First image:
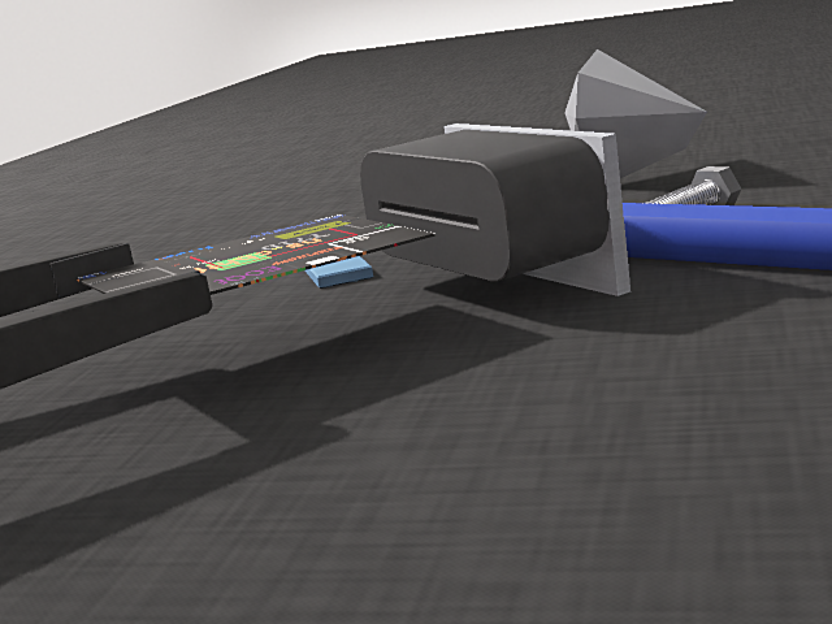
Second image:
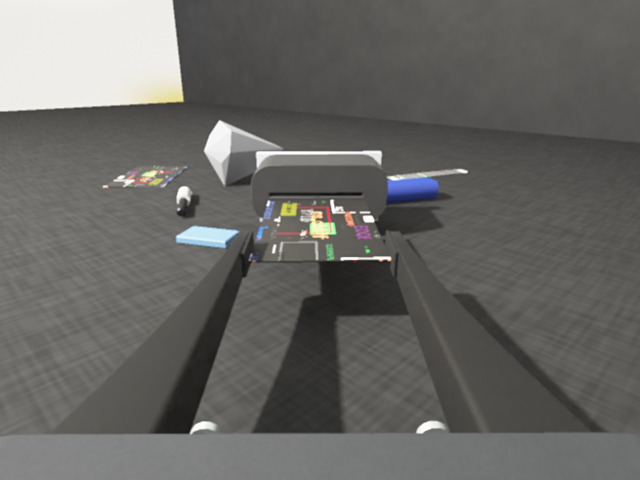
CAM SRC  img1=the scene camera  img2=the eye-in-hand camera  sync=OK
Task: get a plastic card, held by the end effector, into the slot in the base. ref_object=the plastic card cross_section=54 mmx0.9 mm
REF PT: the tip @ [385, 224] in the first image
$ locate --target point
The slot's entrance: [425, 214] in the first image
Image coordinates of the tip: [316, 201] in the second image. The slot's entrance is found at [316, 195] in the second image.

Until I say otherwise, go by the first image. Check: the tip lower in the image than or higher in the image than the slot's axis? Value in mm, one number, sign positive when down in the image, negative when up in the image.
-0.1
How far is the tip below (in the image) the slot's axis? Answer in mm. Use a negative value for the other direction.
-0.1
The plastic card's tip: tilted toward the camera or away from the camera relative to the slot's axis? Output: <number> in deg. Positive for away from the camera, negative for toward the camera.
1
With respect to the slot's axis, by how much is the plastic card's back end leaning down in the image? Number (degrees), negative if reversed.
-1
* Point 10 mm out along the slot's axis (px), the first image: [397, 221]
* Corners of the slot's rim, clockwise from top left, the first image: [380, 203], [475, 220], [476, 226], [380, 208]
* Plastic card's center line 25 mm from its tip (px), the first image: [311, 243]
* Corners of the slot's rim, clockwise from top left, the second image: [270, 193], [361, 193], [361, 196], [270, 196]
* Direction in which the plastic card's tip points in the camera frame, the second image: [-0.02, -0.35, 0.94]
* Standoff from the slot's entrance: 14.2 mm
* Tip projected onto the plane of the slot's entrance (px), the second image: [316, 194]
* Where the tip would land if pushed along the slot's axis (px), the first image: [425, 213]
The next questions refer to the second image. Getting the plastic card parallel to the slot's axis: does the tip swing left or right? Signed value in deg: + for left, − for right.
-1
